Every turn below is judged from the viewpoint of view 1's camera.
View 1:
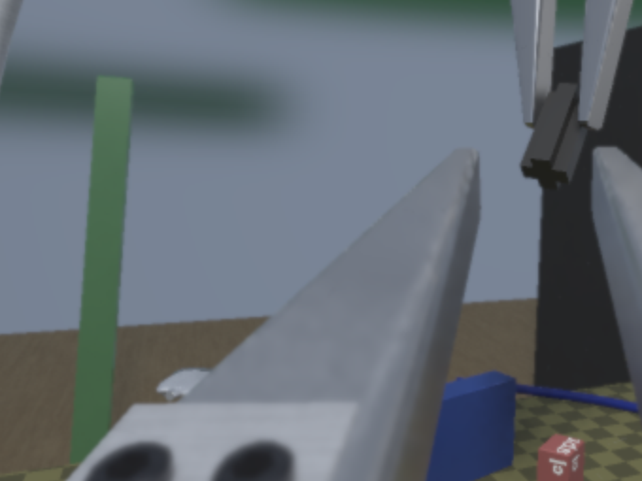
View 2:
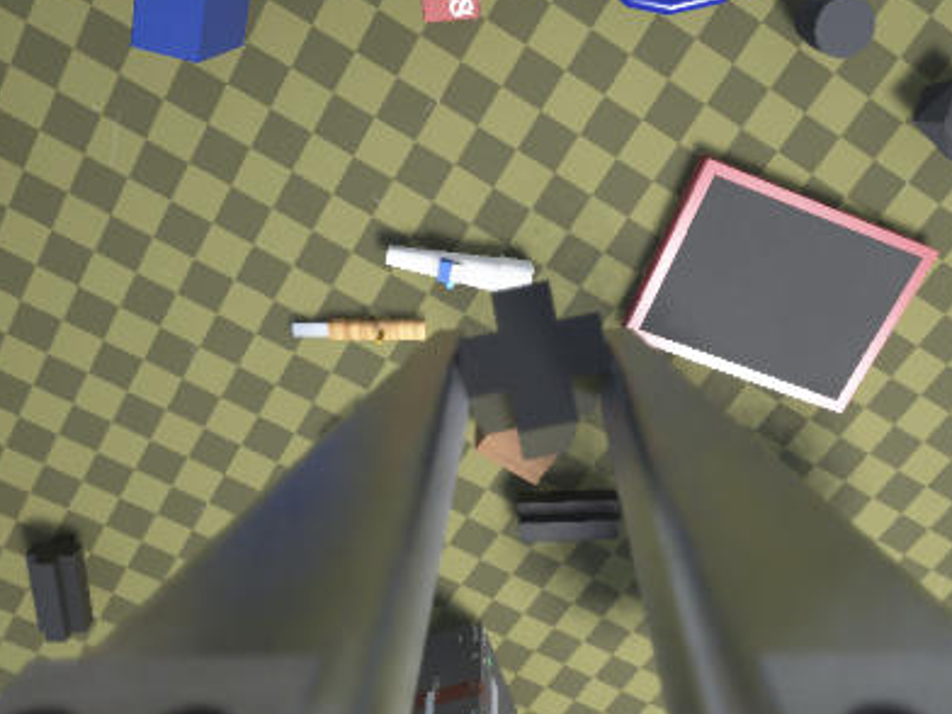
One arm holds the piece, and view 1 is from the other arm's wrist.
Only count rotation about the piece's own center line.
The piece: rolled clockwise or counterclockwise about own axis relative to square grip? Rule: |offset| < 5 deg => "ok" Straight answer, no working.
Clockwise
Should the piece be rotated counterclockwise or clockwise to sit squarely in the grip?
Counterclockwise
